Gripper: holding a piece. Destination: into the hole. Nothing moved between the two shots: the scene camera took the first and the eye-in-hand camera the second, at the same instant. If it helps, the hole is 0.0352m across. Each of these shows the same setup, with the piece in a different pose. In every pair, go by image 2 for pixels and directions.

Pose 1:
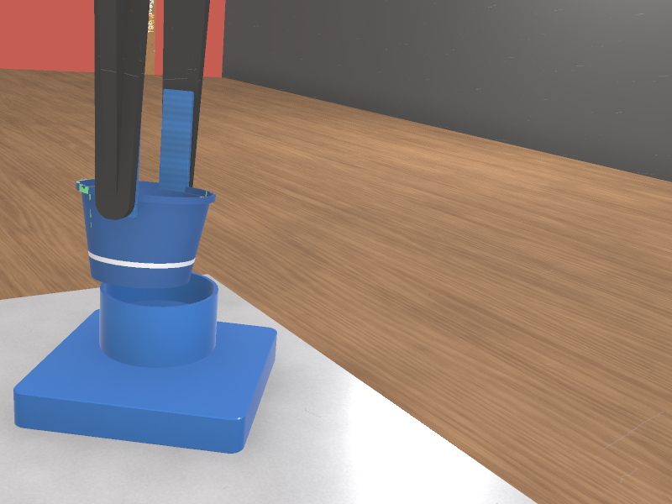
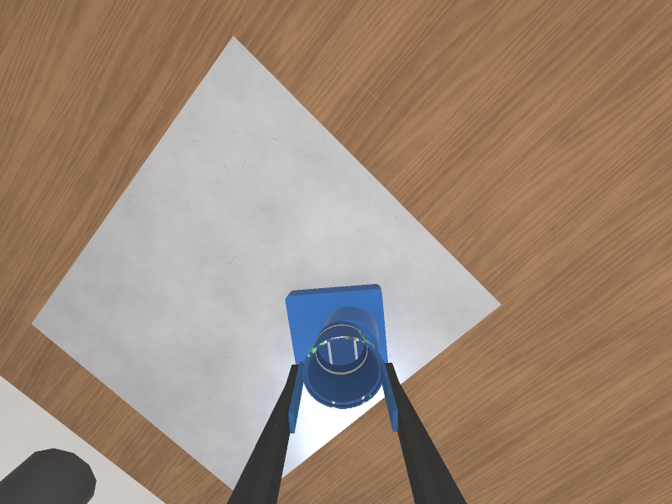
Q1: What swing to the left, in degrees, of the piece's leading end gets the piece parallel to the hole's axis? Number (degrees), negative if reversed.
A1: -8
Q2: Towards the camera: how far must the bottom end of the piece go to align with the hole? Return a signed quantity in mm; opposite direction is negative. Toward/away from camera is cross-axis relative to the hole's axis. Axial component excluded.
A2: -4.0
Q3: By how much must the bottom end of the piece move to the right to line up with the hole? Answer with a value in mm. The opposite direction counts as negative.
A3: 5.5
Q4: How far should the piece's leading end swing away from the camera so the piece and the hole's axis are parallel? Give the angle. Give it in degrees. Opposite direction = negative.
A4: -1
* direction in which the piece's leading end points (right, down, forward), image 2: [-0.04, -0.22, 0.98]
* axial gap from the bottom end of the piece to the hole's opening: 4.2 mm

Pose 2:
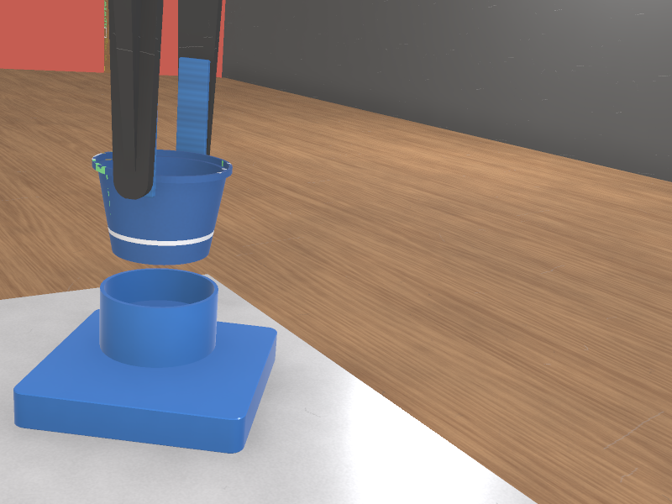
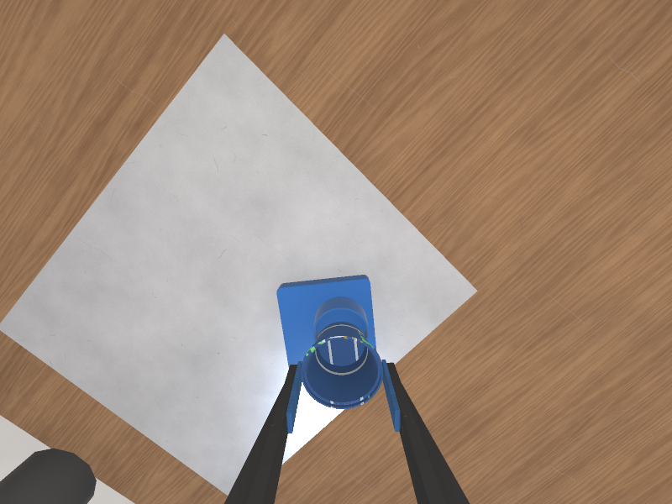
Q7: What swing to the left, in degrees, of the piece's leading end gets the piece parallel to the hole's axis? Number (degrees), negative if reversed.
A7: 0
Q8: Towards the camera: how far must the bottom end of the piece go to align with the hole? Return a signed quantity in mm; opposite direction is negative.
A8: 0.0
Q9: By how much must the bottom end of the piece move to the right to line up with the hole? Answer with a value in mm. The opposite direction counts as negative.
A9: 0.0
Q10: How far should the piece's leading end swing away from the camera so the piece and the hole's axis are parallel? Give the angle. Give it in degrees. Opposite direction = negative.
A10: 0
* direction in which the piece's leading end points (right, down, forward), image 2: [0.01, -0.20, 0.98]
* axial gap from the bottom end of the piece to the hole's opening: 12.6 mm
